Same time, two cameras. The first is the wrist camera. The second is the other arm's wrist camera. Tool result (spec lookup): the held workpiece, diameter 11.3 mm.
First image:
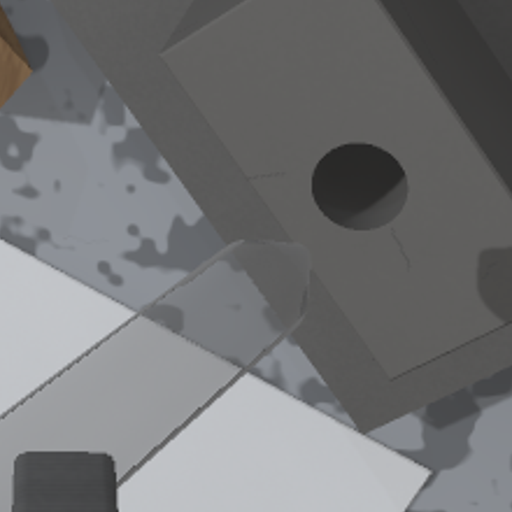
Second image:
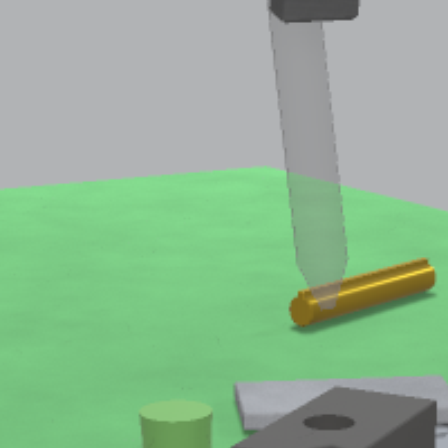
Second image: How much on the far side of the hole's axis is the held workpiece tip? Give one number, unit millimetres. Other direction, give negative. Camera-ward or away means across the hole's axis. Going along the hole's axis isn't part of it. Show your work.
The second image: leading end at (327, 308), hole at (329, 422)
The first image: leading end at (299, 255), hole at (359, 187)
Let g be the gap along the axis, d the offset away from the second image's camera, and s the offset to the right in the second image
s ≈ -0.5 mm
In the second image it looks 25.0 mm out along the axis: 0.95 g + 0.3 d = 25.0
In the first image it looks -4.6 mm across the axis (right is positive): -0.94 d + 0.33 s = -4.6
Solving: g = 24.8 mm, d = 4.7 mm
=> +4.7
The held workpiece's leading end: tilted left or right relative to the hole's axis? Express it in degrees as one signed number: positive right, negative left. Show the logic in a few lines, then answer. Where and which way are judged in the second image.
Leading end at (327, 308)
50 mm back along its center line: (301, 75)
If it were straight, that would be at (330, 68)
The difference has a component of 28.9 px left
At about 4.71 px/mm, that's 28.9 / 4.71 = 6.1 mm
Its rear end leans asin(6.1 / 50) = 7° that way, so its leading end points right
=> +7
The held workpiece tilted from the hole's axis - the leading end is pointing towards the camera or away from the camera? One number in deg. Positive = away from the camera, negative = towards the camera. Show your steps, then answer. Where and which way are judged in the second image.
If it were straight, the held workpiece would be seen about 77° from end-on
It's seen about 94° from end-on
Its rear end leans 94 - 77 = 17° away from the camera, so its leading end points towards the camera
=> -17
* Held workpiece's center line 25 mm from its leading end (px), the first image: (191, 344)
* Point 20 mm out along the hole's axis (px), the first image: (343, 255)
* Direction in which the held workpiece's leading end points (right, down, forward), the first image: [0.56, -0.29, 0.77]
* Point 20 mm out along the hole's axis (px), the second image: (329, 335)
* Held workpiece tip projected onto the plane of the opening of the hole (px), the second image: (326, 416)
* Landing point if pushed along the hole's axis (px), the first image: (324, 171)
